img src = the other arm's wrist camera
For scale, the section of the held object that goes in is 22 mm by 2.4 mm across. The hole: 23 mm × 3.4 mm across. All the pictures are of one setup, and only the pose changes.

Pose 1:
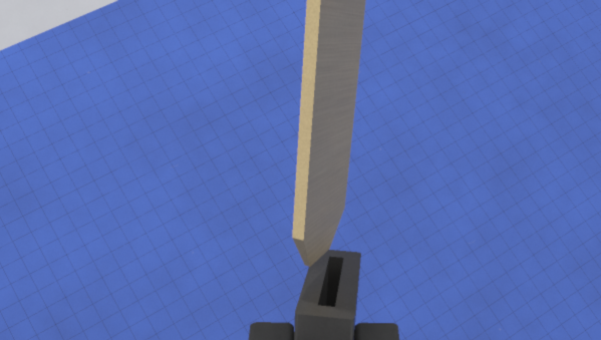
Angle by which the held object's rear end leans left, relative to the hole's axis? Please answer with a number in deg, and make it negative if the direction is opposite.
-2

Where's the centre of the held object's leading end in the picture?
(317, 256)

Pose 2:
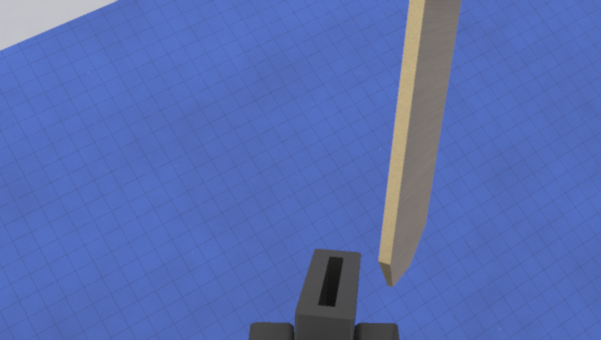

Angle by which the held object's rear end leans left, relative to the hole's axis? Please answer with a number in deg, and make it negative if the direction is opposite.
-1

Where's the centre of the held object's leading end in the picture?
(399, 275)

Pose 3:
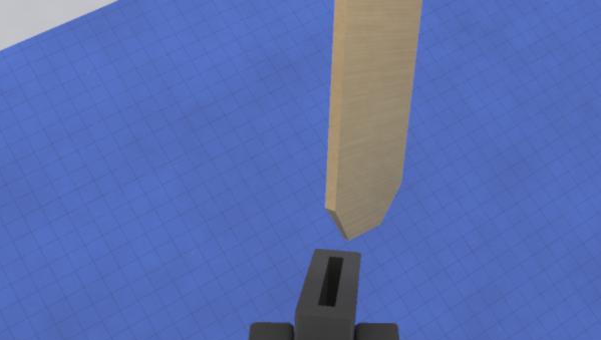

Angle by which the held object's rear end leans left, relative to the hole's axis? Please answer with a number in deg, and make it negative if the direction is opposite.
0

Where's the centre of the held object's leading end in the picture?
(362, 231)

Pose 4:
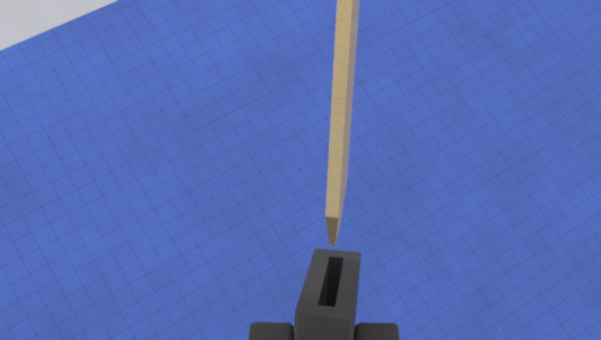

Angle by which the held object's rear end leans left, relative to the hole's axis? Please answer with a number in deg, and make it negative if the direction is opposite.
0

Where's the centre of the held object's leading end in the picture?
(334, 235)

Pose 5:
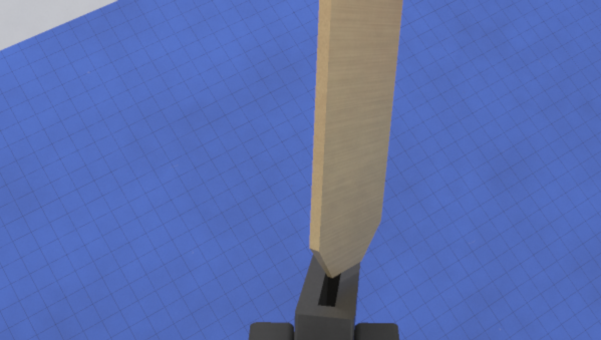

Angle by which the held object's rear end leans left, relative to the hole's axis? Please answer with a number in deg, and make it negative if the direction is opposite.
0

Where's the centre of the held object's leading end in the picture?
(345, 268)

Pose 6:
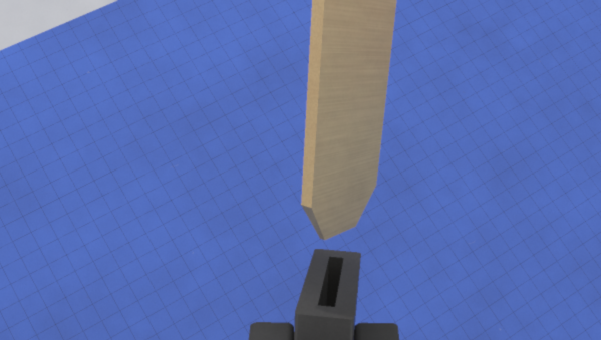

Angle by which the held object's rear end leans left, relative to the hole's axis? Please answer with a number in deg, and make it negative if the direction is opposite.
-1

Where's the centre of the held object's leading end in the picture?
(338, 232)

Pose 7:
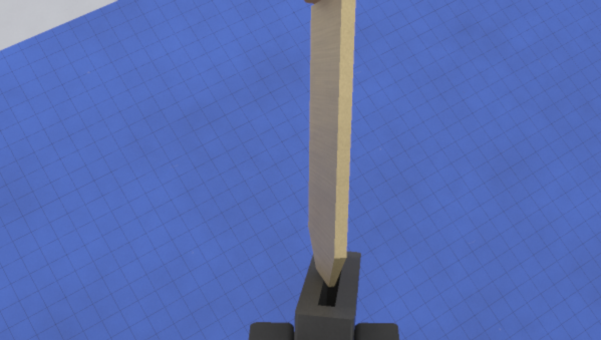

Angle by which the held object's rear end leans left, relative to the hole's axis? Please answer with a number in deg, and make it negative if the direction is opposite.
2

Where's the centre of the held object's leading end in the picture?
(324, 277)

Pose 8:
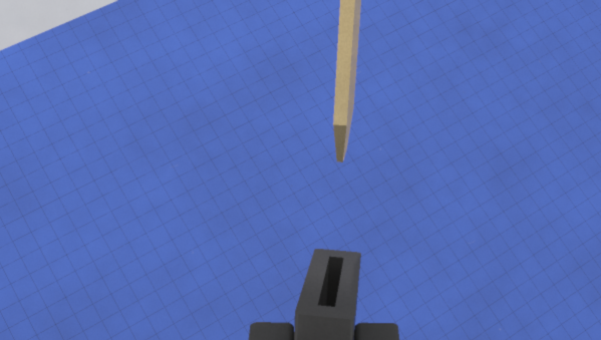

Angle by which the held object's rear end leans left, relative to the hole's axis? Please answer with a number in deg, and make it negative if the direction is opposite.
0

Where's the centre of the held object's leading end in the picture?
(341, 155)
